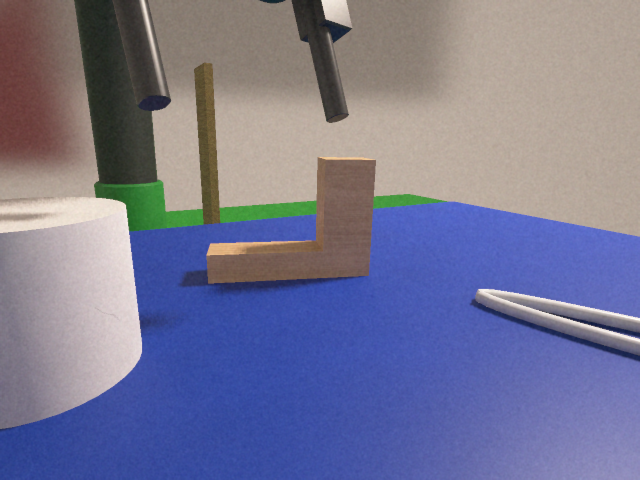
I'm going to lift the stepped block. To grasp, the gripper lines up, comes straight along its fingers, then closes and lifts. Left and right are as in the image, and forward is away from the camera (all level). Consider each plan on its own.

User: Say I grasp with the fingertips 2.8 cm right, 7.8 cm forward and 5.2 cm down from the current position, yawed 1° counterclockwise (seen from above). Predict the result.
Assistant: A finger catches its edge, and pushes it aside.

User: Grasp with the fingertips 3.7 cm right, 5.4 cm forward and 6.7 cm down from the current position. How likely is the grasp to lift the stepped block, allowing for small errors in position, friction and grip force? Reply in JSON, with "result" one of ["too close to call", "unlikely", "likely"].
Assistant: {"result": "likely"}

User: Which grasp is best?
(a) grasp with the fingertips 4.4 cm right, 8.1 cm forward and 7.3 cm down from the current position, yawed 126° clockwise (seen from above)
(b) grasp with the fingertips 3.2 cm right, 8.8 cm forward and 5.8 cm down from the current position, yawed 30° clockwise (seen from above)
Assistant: (a)

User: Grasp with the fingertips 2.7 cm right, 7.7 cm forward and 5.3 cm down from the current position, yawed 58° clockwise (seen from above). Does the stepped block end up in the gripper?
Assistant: Yes

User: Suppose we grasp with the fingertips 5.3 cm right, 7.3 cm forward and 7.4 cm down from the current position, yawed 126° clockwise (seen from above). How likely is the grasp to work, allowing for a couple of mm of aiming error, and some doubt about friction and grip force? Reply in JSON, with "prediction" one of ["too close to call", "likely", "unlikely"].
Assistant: {"prediction": "likely"}

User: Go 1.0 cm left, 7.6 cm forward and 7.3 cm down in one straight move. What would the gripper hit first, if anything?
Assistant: The stepped block

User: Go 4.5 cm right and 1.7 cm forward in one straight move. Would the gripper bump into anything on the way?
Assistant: No.

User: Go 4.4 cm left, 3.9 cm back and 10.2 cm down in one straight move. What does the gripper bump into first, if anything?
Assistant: The plastic cylinder

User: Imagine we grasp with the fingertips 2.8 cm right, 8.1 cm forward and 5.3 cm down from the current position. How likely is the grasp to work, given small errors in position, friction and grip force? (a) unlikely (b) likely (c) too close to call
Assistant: a

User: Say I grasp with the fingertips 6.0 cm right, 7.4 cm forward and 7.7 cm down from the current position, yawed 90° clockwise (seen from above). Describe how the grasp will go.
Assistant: A finger catches its edge, and pushes it aside.

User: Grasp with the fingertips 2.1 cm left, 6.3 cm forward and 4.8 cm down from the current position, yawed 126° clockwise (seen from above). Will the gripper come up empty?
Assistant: Yes

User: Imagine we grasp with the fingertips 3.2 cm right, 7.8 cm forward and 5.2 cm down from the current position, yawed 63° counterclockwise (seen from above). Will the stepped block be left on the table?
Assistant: No.

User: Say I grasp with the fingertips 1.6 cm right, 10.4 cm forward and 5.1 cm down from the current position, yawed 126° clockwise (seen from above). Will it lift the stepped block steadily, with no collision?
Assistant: No.
